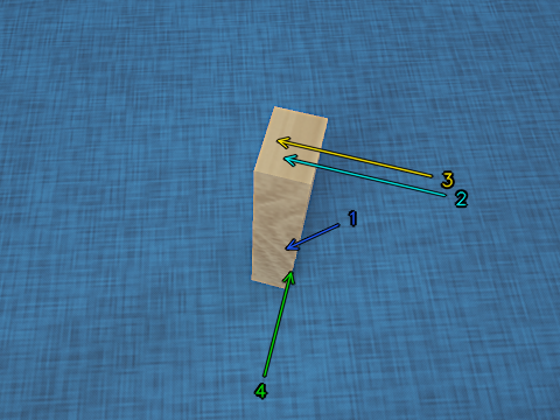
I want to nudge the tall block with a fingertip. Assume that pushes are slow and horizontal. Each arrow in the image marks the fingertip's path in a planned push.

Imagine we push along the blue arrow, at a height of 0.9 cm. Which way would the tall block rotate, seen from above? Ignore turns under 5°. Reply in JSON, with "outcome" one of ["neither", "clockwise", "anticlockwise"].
{"outcome": "anticlockwise"}
